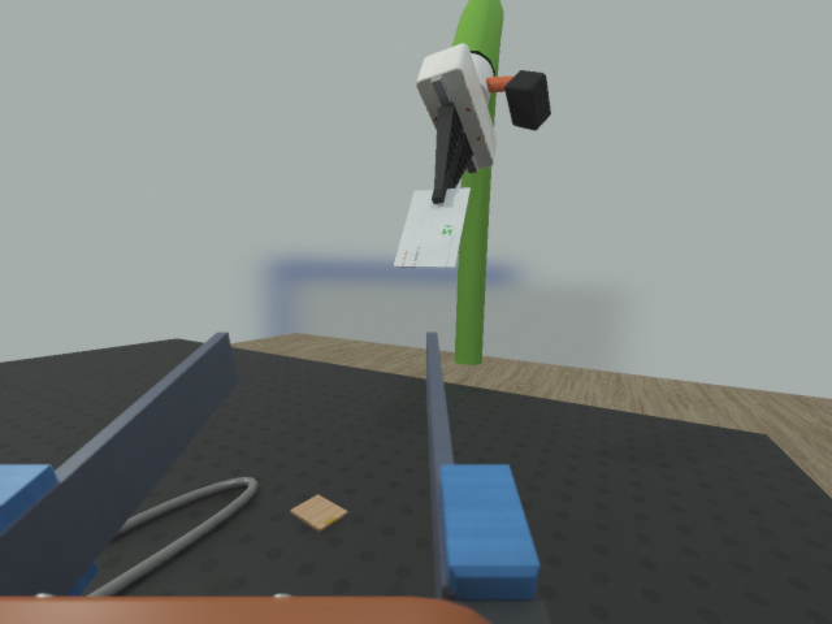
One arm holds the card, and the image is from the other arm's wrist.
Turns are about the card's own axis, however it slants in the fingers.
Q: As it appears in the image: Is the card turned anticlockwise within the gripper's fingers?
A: no
